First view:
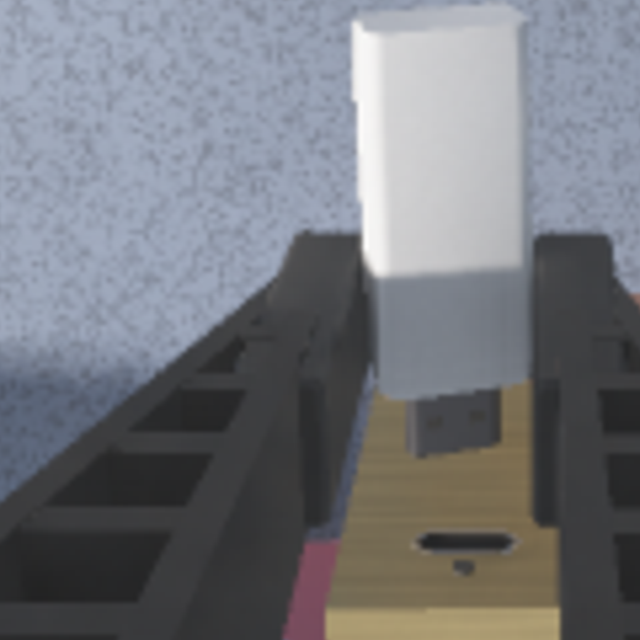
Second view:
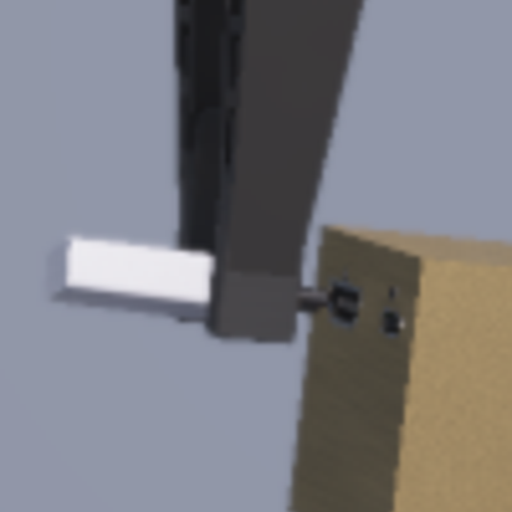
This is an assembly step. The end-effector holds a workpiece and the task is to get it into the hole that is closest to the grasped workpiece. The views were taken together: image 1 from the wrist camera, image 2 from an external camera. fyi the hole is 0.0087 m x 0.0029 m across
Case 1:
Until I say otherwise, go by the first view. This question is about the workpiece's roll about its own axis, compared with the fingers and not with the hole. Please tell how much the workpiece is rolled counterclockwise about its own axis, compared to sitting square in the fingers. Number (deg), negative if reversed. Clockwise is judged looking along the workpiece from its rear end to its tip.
16

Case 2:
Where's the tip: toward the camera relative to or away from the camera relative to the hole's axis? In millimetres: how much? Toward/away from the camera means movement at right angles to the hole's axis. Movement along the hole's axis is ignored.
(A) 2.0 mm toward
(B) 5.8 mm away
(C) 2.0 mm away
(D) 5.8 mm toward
A

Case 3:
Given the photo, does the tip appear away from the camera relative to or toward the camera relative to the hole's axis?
Toward

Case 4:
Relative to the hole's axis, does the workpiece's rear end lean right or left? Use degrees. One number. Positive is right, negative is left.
-1

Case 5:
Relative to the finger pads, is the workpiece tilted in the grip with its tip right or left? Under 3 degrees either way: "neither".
neither

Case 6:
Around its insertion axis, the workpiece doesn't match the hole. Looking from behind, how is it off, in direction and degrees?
Counter-clockwise by 16°

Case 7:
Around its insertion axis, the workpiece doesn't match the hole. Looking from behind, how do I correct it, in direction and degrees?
Clockwise by 16°

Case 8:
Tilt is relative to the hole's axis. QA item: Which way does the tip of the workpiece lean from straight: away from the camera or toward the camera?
The tip leans 2° away from the camera.

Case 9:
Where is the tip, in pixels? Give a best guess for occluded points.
(454, 447)

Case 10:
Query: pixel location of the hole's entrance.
(465, 542)

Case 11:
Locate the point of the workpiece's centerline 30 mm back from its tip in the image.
(443, 116)

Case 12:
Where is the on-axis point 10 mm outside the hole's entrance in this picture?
(464, 443)

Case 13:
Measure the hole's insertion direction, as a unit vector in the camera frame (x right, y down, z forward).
[0.00, 0.95, 0.32]

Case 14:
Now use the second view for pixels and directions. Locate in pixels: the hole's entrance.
(390, 323)

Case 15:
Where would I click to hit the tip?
(320, 302)

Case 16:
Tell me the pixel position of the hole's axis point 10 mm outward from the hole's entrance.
(322, 316)

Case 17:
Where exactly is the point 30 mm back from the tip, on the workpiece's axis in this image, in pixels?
(113, 276)

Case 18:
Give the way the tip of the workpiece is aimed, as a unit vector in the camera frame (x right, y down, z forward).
[0.93, 0.14, 0.33]

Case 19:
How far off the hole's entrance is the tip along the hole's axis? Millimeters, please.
10.7 mm

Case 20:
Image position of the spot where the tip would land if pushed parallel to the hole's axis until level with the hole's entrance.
(394, 309)

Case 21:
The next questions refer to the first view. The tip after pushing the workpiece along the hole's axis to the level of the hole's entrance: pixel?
(456, 555)
